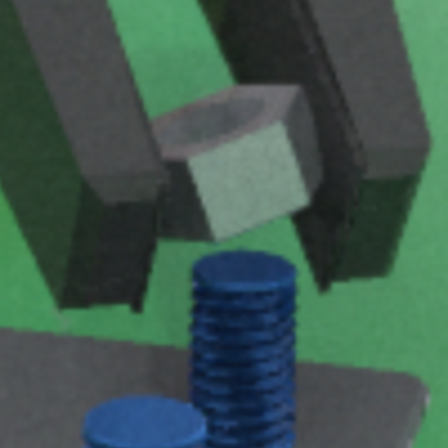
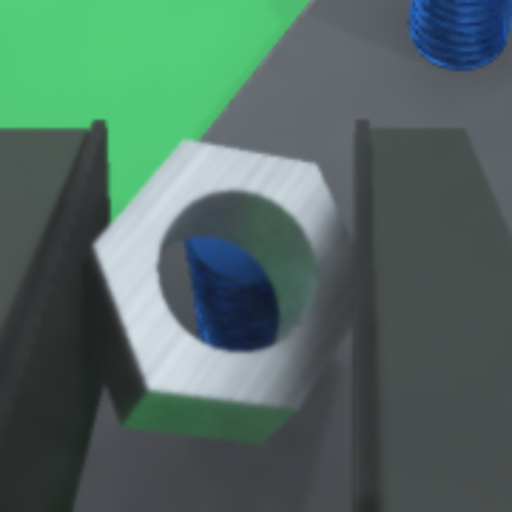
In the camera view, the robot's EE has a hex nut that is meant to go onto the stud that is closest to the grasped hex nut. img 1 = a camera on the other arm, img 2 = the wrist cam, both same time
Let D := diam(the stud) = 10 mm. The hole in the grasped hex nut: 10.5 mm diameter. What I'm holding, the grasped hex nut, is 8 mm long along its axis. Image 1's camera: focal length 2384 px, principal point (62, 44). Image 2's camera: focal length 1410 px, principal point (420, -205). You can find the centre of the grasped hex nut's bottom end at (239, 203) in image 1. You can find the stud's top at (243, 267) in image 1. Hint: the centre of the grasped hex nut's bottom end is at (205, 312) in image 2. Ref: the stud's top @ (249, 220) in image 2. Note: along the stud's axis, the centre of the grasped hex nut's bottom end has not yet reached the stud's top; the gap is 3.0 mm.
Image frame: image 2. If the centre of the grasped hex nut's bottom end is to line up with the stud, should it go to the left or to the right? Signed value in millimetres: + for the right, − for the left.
3.8
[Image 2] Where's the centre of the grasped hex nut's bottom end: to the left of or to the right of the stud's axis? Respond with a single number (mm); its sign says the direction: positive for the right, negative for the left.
-3.8
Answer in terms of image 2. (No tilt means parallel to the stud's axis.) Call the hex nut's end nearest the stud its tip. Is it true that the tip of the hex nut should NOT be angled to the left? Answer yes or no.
yes
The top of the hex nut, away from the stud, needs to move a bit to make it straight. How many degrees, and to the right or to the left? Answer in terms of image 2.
17° to the left
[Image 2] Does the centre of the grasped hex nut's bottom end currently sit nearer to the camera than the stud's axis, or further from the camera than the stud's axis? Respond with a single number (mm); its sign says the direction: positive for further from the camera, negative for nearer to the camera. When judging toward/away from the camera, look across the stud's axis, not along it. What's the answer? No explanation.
-7.9
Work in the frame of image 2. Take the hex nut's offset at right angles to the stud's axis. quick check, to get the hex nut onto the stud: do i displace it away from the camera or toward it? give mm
away from the camera, 7.9 mm
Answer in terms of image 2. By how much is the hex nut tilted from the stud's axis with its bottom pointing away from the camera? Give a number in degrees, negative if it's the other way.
9
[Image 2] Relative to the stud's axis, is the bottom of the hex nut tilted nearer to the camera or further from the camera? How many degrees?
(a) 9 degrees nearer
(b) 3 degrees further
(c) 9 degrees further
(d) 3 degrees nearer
c
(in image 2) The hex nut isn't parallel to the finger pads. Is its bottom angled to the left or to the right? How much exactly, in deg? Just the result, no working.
18 degrees left
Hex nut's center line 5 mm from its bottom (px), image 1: (222, 155)
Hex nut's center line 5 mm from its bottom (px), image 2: (224, 287)
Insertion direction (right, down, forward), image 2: [-0.04, 0.70, 0.71]
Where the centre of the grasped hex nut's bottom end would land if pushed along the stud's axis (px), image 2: (208, 331)
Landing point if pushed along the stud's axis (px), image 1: (239, 233)
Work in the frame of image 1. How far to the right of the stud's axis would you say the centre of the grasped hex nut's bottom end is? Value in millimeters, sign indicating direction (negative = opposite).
-0.5
